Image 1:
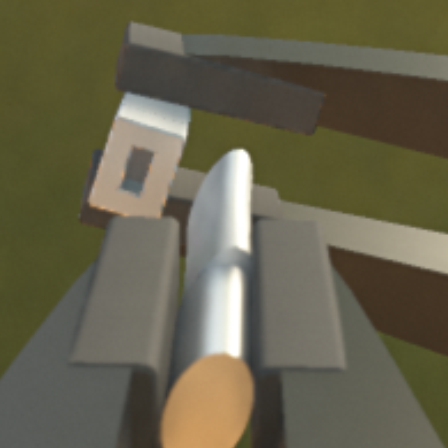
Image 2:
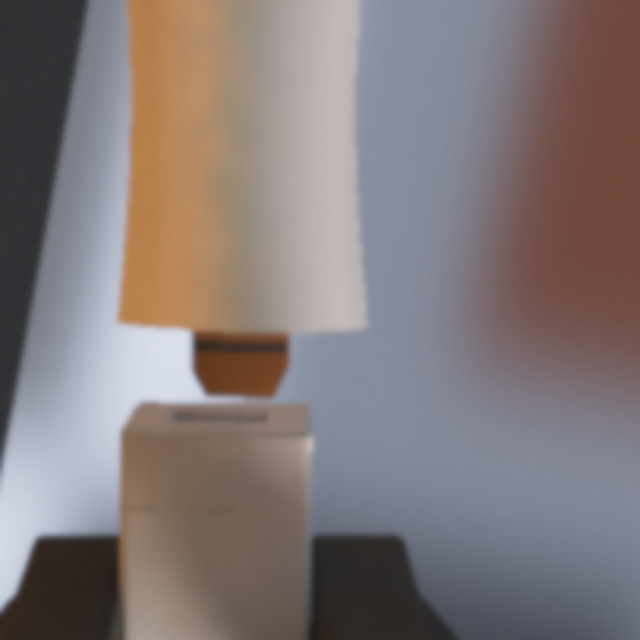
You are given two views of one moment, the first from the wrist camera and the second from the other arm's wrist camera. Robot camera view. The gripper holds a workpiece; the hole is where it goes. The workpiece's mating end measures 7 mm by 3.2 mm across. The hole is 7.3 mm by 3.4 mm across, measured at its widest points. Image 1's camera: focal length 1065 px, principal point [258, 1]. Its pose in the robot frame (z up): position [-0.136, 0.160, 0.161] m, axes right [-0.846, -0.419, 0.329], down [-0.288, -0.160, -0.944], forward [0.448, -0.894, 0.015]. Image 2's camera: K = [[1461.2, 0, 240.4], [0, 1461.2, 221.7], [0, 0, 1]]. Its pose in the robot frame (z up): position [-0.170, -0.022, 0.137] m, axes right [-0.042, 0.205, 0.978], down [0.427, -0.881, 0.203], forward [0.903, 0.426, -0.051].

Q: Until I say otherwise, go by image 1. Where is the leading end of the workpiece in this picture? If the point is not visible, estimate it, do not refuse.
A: [220, 193]

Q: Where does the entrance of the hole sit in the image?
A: [136, 171]

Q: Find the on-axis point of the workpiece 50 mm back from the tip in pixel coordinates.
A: [209, 368]

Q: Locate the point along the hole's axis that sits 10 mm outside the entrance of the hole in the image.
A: [129, 195]

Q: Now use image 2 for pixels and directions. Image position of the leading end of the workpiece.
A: [240, 394]

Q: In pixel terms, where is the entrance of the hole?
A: [219, 415]

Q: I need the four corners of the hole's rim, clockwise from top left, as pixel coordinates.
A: [177, 410], [263, 411], [262, 421], [173, 419]

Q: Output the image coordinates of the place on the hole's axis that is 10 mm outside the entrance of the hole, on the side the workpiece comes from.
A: [219, 296]

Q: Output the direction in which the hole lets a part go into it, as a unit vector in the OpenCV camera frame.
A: [0.00, 1.00, 0.09]

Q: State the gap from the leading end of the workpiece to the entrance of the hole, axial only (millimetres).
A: 5 mm

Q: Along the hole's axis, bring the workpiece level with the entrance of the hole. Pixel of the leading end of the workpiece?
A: [240, 454]

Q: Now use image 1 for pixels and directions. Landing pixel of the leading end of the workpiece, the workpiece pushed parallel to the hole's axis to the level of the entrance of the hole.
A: [220, 182]

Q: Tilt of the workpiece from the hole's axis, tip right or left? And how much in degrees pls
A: 0.0°

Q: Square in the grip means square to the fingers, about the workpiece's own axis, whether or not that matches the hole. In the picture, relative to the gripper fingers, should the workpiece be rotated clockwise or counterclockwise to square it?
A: It should be rotated counterclockwise.

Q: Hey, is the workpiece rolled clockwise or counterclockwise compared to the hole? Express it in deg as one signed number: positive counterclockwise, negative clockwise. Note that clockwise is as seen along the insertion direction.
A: -2.5

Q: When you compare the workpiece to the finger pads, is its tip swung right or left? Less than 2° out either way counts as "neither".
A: neither
